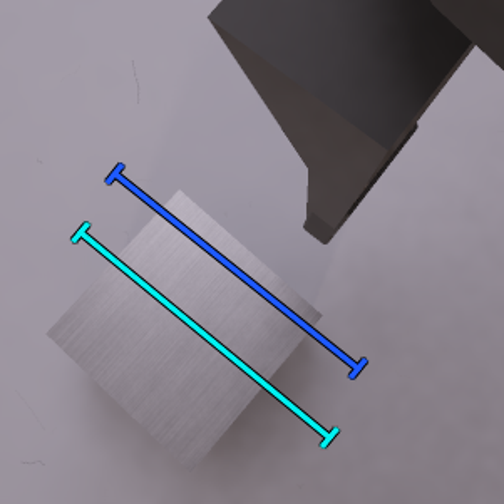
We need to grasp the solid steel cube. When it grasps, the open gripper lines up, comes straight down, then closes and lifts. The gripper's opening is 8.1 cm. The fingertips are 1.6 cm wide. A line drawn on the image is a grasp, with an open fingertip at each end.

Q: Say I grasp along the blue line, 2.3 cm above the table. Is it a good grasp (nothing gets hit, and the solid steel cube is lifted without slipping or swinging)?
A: Yes.
